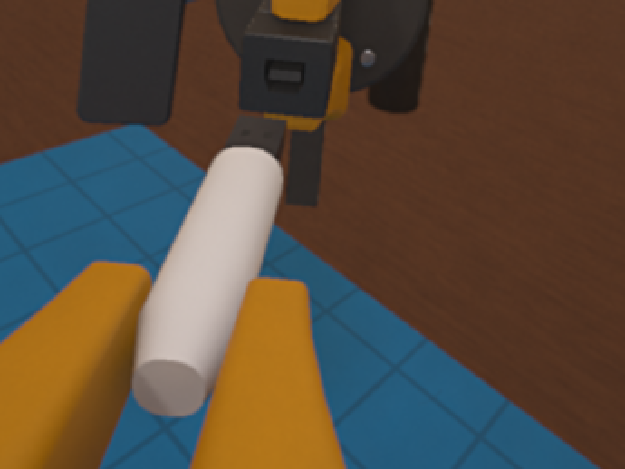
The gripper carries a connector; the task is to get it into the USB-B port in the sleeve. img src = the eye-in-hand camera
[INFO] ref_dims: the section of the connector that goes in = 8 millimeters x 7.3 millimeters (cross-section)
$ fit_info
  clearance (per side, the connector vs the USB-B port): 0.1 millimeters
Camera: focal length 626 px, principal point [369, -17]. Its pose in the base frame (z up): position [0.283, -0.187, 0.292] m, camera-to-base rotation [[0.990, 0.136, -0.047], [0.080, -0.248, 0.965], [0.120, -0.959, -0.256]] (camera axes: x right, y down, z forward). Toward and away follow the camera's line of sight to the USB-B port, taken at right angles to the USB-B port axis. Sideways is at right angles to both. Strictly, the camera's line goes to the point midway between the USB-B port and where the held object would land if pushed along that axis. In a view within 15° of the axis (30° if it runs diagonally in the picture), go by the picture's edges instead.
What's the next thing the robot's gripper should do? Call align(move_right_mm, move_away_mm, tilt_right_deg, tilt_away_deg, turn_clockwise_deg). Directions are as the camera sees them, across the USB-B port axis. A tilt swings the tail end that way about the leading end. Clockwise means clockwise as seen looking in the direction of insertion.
align(0.0, 0.0, 0, 0, 0)

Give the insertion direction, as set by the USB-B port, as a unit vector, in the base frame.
[-0.06, 1.00, 0.03]

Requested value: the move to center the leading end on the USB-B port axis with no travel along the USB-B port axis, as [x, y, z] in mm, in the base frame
[0.0, 0.0, 0.0]

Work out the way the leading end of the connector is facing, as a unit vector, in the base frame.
[-0.06, 1.00, 0.03]

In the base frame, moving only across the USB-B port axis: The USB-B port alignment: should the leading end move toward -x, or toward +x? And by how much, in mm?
0 mm
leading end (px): [262, 136]
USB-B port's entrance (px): [284, 77]
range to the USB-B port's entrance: 13.0 cm
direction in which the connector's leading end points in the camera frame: [0.03, -0.28, 0.96]
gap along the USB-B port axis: 23 mm
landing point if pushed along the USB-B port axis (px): [284, 77]
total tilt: 0°
